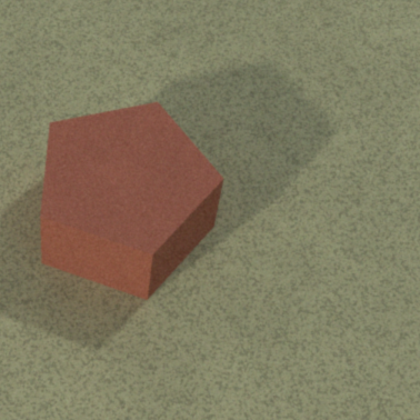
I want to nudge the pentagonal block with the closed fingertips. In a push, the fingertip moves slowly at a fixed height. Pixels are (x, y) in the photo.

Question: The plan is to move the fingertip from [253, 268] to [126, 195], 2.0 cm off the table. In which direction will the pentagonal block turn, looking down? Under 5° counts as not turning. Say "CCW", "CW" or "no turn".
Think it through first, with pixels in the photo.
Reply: In the photo, it goes mostly left.
The center of mass is at [123, 197].
The push's line passes through the center of mass.
Pushing left, through the center of mass, slides it with almost no turn.
Answer: no turn
